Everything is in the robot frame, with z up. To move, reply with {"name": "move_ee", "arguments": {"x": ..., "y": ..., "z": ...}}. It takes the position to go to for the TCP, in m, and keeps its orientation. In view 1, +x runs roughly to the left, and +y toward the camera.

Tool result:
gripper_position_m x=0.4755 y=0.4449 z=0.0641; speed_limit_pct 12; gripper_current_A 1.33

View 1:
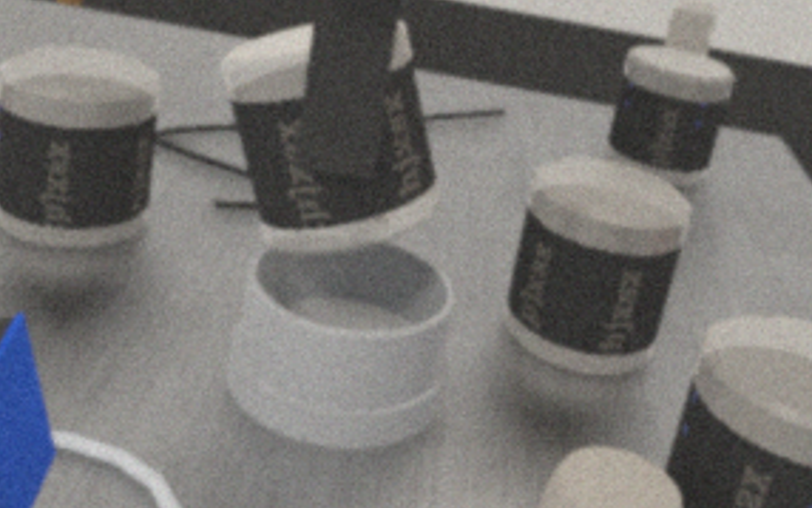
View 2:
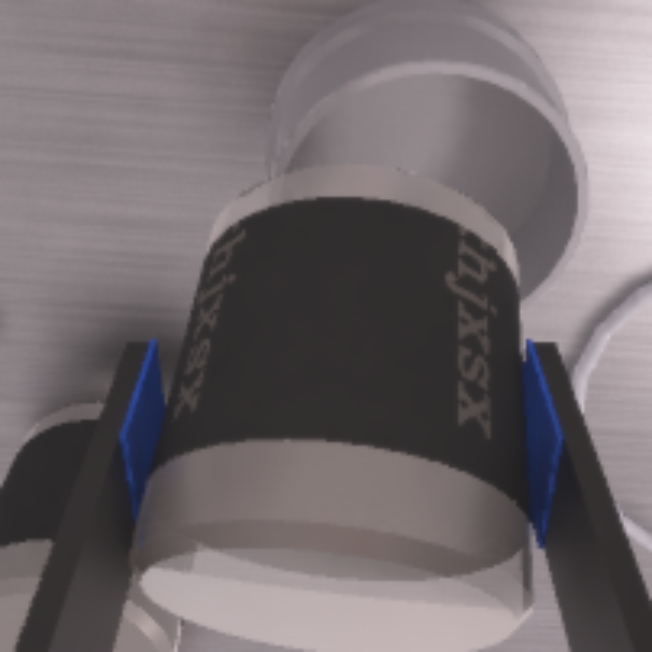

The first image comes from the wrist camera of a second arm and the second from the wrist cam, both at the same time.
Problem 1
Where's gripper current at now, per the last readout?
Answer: 1.33 A
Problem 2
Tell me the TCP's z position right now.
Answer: 0.0641 m
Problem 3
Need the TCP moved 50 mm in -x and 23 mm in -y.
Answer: {"name": "move_ee", "arguments": {"x": 0.4255, "y": 0.4219, "z": 0.0641}}
